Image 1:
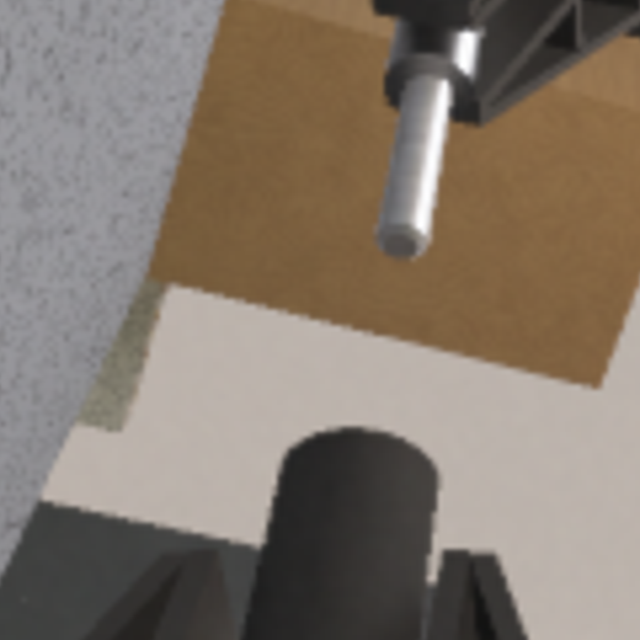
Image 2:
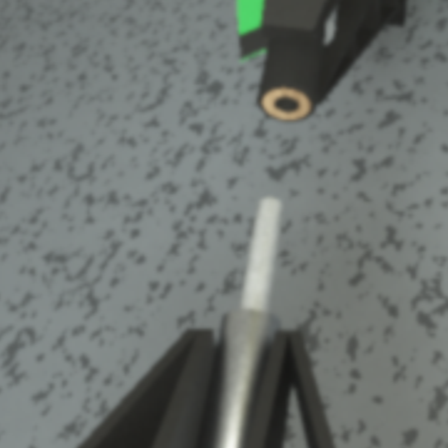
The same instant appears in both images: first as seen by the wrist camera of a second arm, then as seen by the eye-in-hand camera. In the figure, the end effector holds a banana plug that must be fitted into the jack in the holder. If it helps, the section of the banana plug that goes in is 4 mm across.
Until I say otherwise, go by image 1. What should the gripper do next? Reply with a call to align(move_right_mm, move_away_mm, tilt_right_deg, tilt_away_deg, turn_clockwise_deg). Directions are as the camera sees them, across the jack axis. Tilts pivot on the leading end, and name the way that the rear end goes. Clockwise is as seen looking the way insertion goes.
align(0.0, 0.2, 0, 0, 0)
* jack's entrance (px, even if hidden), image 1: [361, 470]
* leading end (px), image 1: [400, 246]
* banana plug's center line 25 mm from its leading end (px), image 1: [437, 36]
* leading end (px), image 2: [271, 201]
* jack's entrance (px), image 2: [286, 104]
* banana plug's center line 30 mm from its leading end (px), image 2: [235, 423]
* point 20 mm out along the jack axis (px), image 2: [269, 206]
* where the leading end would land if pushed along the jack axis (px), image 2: [287, 104]
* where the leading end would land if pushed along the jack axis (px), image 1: [361, 469]
